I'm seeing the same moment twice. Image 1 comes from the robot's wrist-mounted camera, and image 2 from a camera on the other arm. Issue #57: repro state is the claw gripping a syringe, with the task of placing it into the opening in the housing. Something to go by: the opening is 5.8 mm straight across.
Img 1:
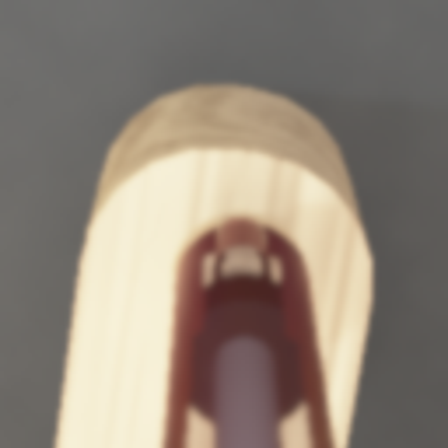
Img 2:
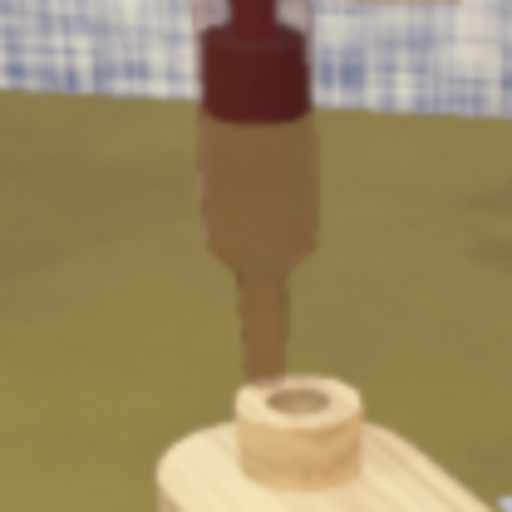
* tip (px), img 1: [240, 238]
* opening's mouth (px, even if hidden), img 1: [240, 299]
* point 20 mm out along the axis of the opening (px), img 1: [243, 385]
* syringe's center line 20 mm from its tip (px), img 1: [243, 316]
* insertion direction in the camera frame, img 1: [0.02, -0.26, 0.97]
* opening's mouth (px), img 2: [298, 401]
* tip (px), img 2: [265, 380]
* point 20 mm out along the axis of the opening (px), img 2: [292, 181]
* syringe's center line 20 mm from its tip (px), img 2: [258, 162]
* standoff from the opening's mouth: 0.2 mm
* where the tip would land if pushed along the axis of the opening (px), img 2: [265, 381]
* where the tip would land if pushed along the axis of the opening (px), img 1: [240, 237]

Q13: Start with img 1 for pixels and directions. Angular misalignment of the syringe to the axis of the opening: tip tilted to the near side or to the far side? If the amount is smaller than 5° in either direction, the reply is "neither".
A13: neither

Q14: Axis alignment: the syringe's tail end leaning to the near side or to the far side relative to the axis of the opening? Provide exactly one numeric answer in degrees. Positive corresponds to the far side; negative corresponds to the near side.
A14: 0

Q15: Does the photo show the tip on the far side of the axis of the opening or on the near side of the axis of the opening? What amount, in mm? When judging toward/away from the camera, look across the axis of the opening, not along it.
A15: 5.2 mm to the near side

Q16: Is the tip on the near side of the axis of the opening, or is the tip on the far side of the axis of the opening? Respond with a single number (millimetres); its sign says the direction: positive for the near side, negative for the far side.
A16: 5.2
